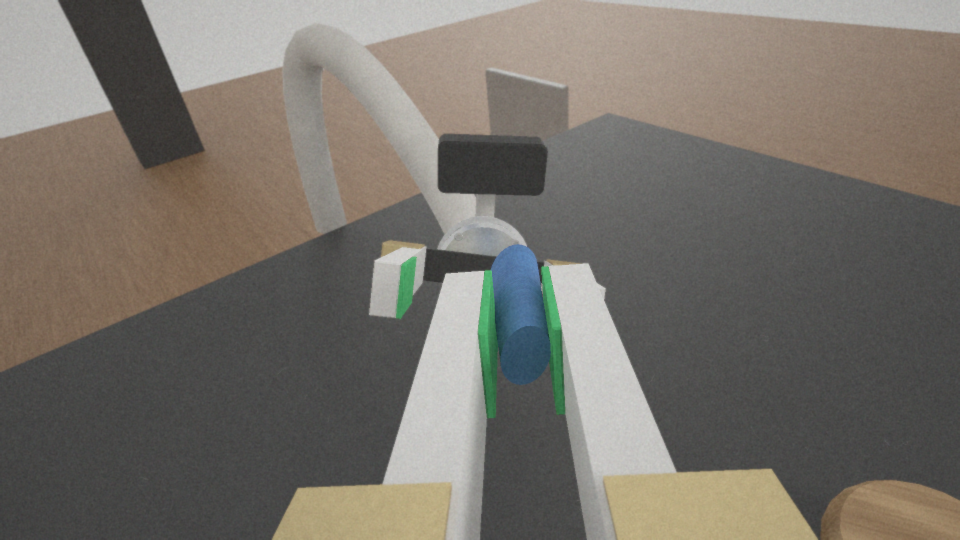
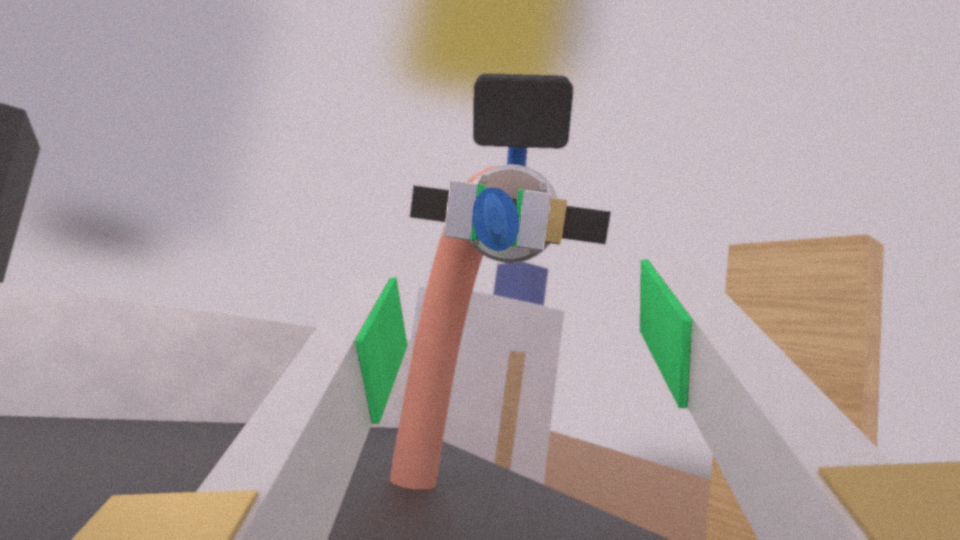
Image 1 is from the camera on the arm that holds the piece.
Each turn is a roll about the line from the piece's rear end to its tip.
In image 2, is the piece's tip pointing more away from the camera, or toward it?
Toward

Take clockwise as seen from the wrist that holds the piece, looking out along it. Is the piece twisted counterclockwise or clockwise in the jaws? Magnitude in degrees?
Clockwise, 19°

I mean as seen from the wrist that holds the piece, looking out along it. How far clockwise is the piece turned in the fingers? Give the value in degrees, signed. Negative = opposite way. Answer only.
19

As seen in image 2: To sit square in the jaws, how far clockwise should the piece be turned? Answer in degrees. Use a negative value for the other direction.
19

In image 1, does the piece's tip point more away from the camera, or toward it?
Away

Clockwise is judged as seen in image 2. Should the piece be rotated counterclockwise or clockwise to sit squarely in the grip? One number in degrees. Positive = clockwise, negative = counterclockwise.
19
